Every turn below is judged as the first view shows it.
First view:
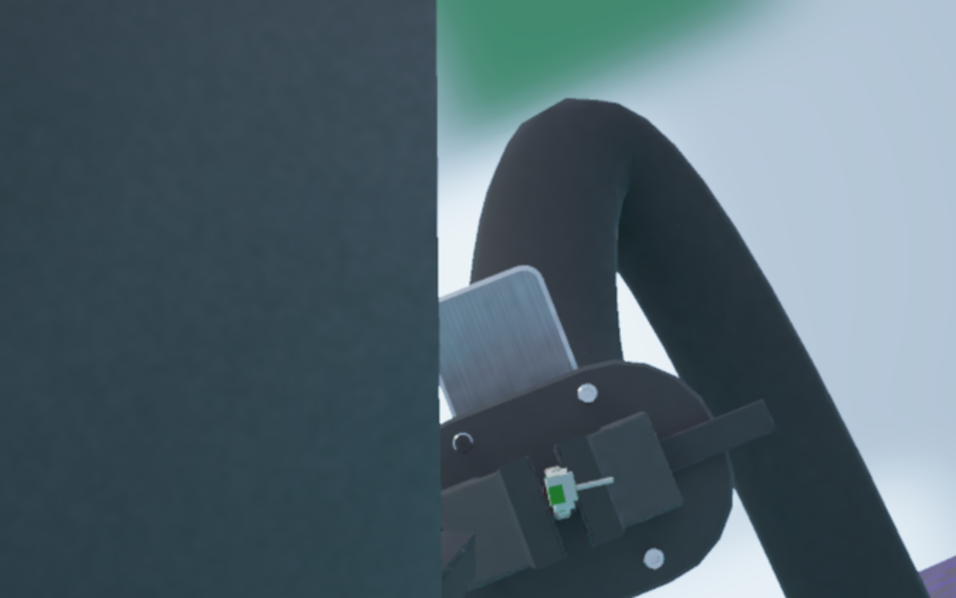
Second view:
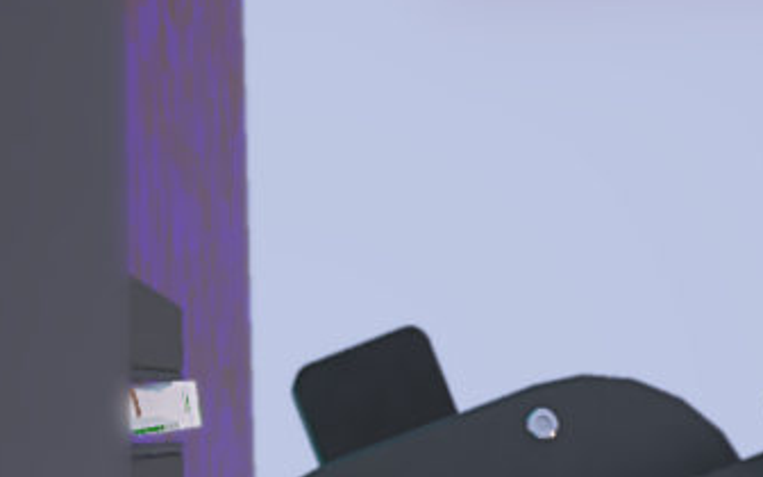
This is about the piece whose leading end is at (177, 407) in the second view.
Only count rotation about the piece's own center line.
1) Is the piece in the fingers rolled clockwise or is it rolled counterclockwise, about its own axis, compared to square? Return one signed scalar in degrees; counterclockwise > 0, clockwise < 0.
-9
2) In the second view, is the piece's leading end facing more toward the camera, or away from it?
Away
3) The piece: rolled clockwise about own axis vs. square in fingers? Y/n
Yes
